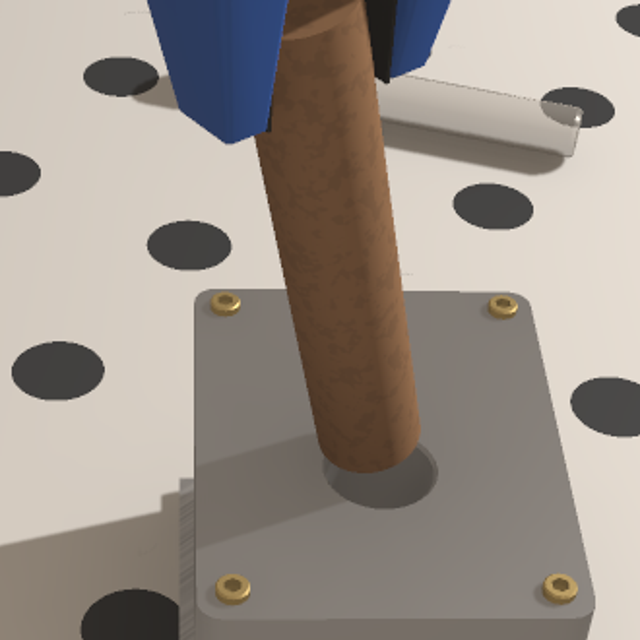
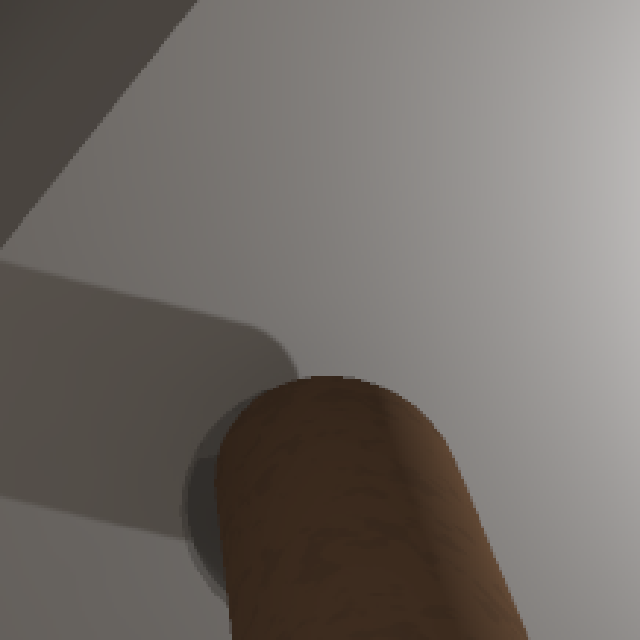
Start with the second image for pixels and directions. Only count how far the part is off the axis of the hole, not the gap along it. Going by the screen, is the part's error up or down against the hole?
The error is up on the screen.
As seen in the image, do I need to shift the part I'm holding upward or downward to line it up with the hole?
downward
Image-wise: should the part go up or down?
Down
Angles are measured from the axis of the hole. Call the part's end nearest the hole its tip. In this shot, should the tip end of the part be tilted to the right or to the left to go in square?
It should be tilted to the left.
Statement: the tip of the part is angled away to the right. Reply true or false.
true
